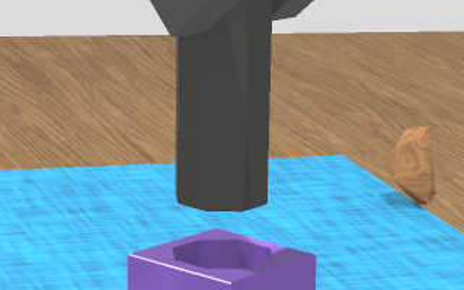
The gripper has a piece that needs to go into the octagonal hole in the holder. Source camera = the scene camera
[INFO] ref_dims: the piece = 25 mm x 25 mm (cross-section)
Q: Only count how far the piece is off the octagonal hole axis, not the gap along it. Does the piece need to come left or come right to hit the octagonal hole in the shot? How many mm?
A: Right, 0.9 mm
